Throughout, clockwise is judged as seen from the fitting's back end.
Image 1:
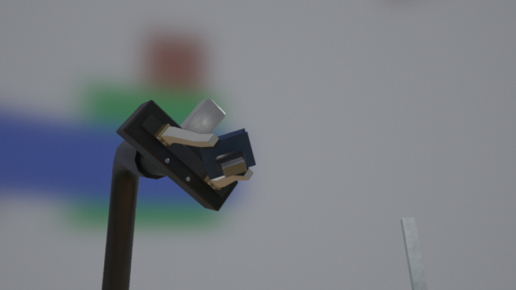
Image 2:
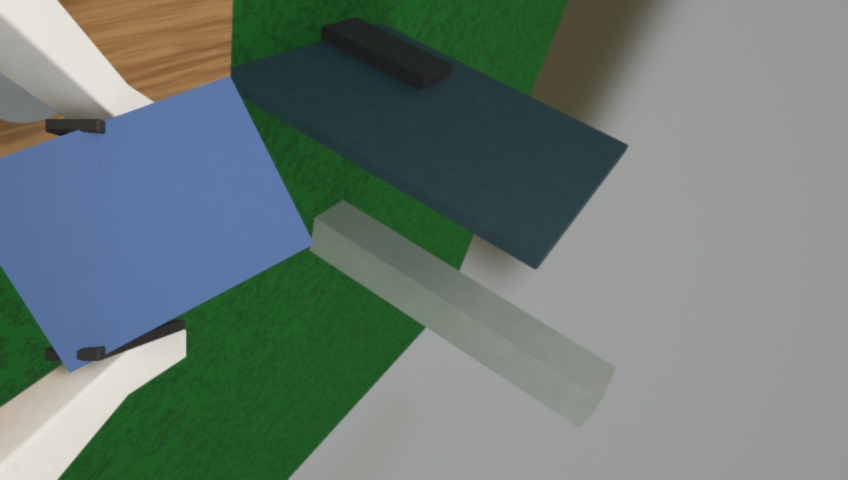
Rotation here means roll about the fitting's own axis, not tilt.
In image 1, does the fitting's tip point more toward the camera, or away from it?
toward
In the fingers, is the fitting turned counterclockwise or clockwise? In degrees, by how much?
counterclockwise, 27°
